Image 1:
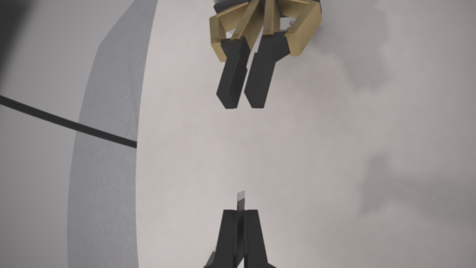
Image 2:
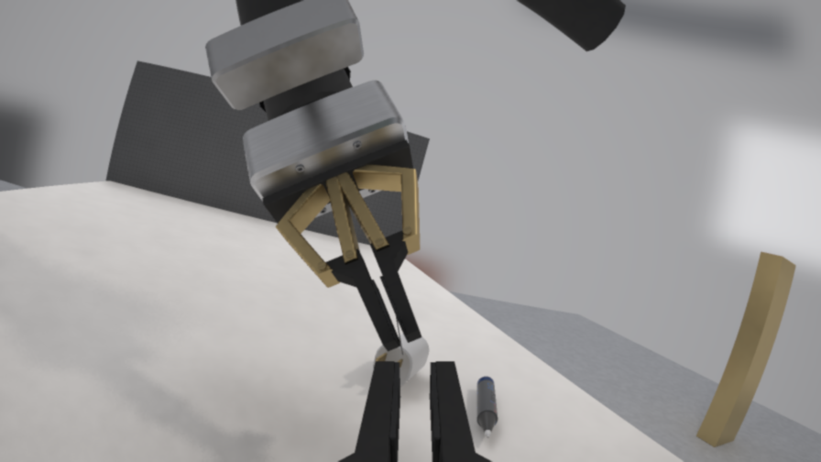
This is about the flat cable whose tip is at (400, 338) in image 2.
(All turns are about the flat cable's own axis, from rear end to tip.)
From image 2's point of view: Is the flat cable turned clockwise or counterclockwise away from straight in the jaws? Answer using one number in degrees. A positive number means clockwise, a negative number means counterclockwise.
14
